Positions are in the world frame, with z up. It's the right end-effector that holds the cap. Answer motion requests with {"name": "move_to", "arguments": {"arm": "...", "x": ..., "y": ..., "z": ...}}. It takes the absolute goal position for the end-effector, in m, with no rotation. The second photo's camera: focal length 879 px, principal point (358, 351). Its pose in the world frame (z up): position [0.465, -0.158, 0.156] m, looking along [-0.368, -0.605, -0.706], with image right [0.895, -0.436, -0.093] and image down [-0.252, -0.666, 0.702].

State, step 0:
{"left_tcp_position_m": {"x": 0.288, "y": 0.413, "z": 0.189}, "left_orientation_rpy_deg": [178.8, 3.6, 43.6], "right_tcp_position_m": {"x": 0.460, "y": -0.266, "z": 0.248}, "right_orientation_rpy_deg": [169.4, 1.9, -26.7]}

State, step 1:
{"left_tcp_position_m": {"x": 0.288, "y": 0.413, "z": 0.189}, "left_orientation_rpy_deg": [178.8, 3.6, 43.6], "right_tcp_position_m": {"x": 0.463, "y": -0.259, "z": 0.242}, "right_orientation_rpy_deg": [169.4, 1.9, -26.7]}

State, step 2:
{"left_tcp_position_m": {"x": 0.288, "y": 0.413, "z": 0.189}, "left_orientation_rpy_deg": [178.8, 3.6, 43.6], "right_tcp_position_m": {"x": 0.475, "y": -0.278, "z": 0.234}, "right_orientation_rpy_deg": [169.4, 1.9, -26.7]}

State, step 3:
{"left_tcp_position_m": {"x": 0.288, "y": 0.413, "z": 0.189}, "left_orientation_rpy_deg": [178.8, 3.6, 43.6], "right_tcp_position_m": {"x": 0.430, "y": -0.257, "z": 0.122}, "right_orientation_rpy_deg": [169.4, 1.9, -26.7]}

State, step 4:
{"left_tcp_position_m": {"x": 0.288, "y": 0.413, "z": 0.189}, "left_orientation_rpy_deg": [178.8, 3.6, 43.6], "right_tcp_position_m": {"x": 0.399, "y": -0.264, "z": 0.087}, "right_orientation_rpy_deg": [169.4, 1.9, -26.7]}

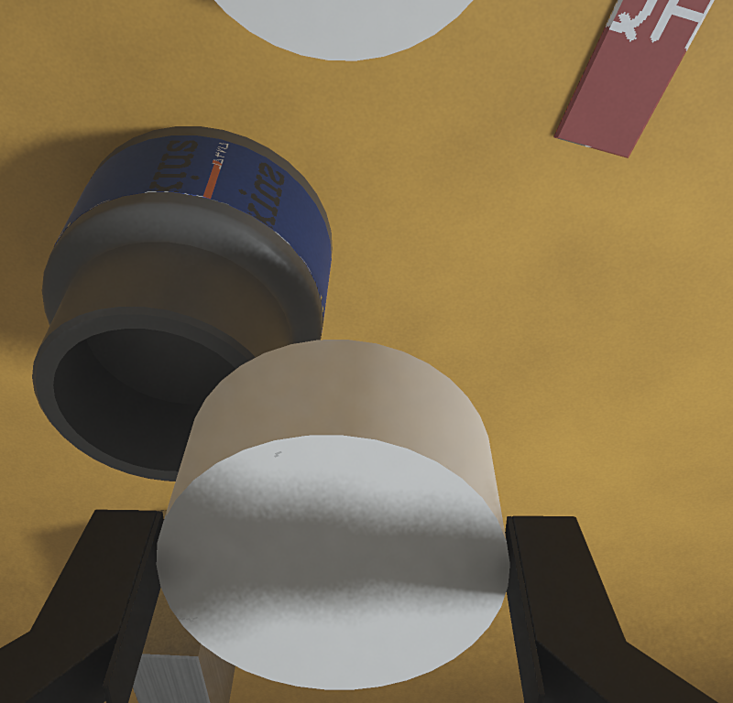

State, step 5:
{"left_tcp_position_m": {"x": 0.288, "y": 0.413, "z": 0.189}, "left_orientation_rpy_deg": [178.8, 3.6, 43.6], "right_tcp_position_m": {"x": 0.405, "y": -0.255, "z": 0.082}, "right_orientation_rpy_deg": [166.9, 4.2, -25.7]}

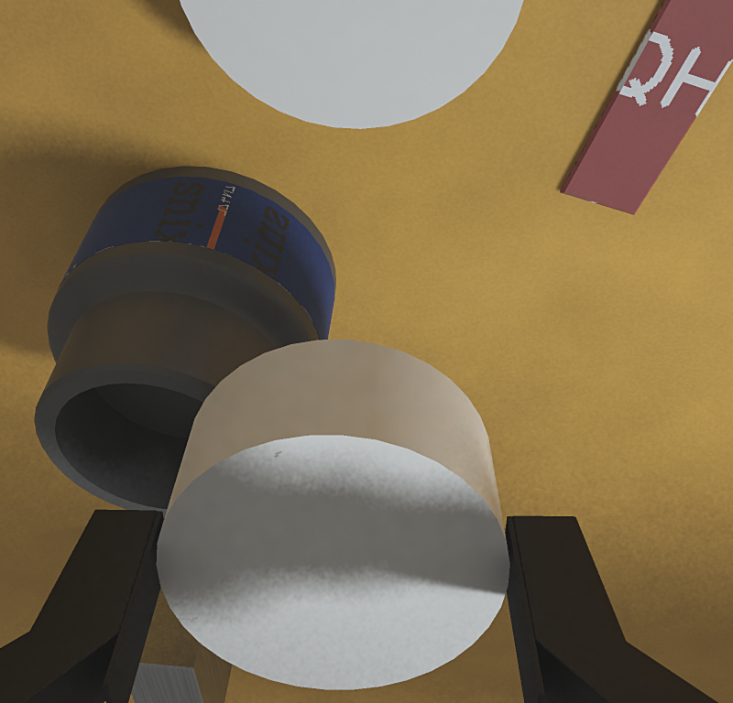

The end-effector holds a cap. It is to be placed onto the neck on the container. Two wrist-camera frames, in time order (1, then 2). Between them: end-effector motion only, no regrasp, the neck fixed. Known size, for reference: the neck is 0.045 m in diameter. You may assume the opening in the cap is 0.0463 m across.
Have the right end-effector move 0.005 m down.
{"name": "move_to", "arguments": {"arm": "right", "x": 0.405, "y": -0.255, "z": 0.077}}
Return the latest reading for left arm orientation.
[178.8, 3.6, 43.6]
